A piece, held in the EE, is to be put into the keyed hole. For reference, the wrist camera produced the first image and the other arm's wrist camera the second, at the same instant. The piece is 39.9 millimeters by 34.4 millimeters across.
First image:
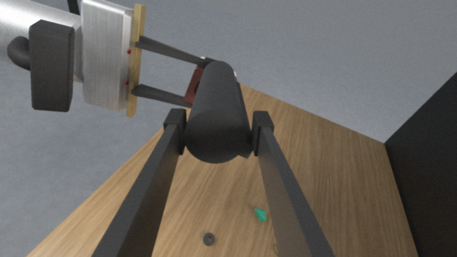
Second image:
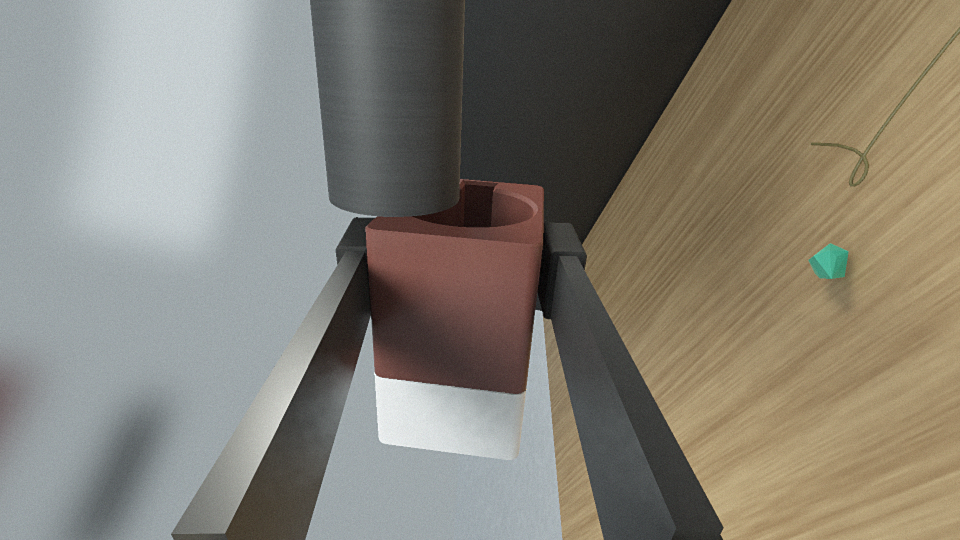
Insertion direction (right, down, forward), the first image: [-0.04, -0.47, 0.88]
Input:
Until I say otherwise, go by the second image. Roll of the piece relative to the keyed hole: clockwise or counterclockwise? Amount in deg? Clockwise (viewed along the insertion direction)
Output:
2 degrees clockwise
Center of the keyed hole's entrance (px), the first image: [211, 93]
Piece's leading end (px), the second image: [395, 196]
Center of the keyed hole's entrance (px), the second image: [468, 203]
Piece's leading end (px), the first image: [218, 77]
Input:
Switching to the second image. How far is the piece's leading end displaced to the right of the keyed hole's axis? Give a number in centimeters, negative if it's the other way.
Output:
-1.95
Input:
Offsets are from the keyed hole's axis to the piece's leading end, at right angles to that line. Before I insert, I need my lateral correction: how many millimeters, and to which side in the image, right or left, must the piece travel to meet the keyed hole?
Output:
19.5 mm, right
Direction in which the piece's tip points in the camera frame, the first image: [-0.04, -0.47, 0.88]
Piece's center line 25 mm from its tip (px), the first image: [218, 84]
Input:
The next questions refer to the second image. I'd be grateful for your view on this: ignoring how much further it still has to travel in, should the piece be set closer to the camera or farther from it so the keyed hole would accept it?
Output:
closer
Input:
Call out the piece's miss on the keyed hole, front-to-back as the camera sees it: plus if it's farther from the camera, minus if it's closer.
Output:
+4.9 mm
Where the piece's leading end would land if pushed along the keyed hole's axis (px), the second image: [395, 196]
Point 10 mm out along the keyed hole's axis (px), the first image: [210, 96]
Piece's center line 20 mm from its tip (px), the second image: [393, 119]
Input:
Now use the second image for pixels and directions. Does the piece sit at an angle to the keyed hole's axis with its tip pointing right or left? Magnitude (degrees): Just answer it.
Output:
0 degrees
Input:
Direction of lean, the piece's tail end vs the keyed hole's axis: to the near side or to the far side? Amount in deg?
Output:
0 degrees
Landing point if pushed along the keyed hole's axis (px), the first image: [218, 77]
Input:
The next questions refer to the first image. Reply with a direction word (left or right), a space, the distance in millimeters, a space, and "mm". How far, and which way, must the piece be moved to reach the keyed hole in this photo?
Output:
left 6.4 mm
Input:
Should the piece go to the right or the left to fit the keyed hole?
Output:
It should go to the left.
